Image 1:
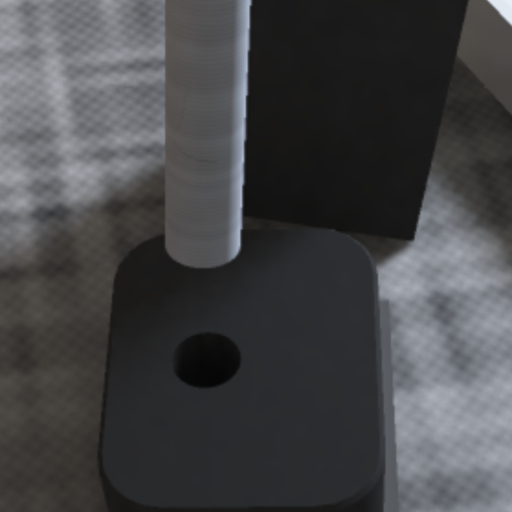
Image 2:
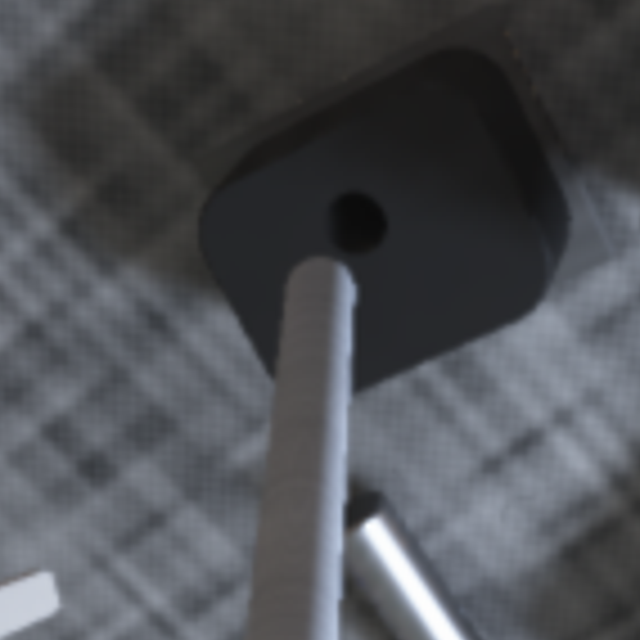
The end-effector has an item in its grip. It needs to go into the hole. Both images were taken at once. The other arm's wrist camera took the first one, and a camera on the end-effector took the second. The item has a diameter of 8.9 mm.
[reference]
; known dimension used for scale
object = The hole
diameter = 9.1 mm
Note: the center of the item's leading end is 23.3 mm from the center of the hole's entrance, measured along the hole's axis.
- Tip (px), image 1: (202, 244)
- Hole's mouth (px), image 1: (206, 359)
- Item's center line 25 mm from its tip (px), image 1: (206, 61)
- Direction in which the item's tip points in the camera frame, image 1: [-0.01, 0.73, 0.68]
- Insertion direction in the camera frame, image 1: [0.09, 0.60, 0.80]
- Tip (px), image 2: (319, 289)
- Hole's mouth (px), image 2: (355, 223)
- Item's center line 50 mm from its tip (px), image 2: (307, 437)
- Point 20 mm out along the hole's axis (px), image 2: (323, 271)
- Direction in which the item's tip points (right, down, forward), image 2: [0.07, -0.55, 0.83]
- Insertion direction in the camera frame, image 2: [0.27, -0.54, 0.79]
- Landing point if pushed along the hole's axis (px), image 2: (357, 233)
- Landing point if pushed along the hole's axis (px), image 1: (216, 362)

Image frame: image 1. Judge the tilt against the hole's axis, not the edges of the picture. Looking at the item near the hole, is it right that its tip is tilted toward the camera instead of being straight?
Yes

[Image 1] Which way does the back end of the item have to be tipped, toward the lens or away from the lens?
Toward the lens

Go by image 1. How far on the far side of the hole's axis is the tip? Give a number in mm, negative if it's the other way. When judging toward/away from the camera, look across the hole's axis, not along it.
-0.6

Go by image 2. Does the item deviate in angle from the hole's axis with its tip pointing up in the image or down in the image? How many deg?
Down, 1°
